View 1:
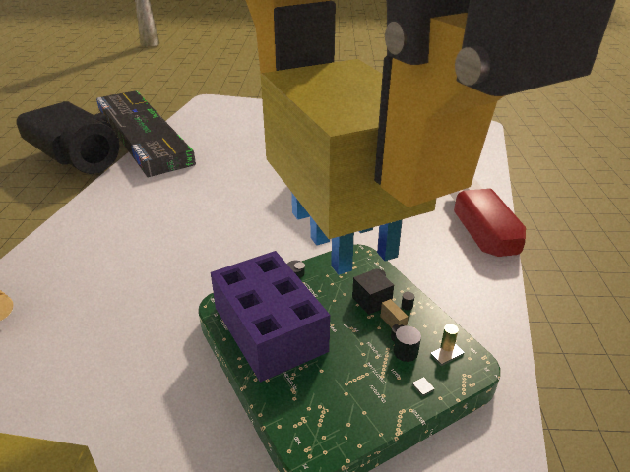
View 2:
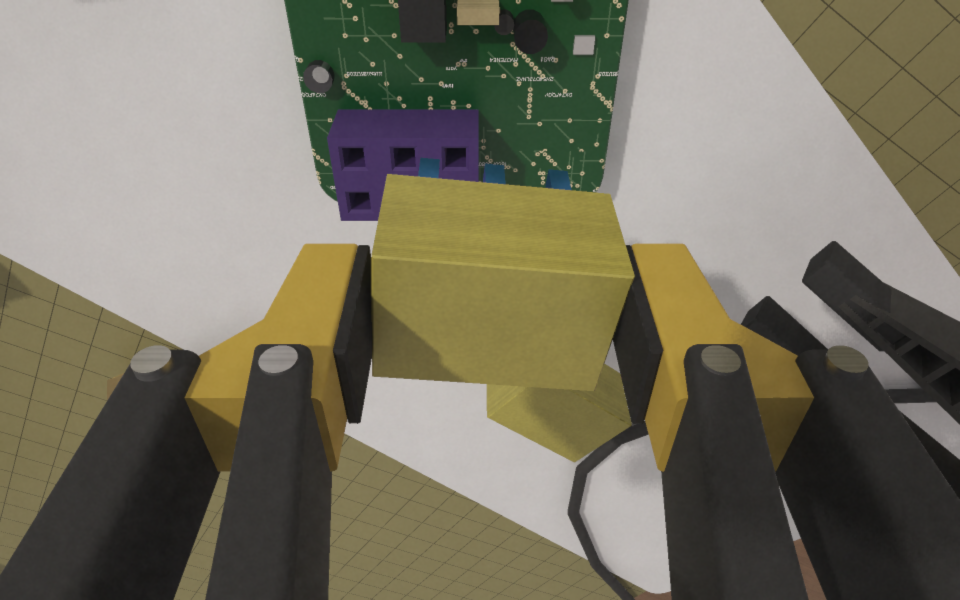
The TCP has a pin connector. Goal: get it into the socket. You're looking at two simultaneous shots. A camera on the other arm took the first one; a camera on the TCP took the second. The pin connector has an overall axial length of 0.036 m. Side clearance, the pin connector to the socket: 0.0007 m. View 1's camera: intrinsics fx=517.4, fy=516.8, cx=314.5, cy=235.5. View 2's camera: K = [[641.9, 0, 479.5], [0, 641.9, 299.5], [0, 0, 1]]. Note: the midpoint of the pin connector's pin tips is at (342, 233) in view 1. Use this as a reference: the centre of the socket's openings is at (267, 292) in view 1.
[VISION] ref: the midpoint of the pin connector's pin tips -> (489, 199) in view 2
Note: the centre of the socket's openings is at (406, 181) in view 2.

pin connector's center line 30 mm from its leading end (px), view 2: (493, 302)
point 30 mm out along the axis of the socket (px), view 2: (393, 256)
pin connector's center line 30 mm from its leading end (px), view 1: (345, 120)
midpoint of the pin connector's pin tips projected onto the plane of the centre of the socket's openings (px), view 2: (488, 132)
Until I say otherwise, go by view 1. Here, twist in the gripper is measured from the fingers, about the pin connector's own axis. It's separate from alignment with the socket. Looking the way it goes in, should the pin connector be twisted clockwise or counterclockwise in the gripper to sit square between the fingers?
It should be twisted counterclockwise in the gripper.
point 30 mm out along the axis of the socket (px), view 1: (261, 207)
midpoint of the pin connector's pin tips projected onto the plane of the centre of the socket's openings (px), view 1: (338, 317)
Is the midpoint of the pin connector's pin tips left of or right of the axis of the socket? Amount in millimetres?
right, 21 mm
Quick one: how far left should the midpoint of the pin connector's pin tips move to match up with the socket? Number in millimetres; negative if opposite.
21
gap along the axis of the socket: 29 mm
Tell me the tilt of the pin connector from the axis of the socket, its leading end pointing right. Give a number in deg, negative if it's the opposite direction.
0
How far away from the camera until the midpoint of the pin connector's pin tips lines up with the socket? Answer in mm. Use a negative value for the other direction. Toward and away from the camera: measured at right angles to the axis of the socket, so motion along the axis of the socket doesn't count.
11
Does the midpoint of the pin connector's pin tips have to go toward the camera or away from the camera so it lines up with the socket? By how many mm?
away, 11 mm
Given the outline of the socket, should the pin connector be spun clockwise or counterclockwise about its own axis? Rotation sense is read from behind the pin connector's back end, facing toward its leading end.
counterclockwise
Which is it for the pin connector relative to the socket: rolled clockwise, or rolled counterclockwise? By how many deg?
clockwise, 6°
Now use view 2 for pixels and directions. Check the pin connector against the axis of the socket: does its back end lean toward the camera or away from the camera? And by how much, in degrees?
away, 1°
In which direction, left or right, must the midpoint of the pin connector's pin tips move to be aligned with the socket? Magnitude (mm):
left, 18 mm
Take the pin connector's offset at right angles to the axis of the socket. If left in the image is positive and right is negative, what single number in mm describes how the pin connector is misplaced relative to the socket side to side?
-18 mm
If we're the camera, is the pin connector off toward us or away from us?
toward us
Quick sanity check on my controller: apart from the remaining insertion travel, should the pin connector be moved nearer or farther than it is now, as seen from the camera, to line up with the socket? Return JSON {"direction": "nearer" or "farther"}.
{"direction": "farther"}
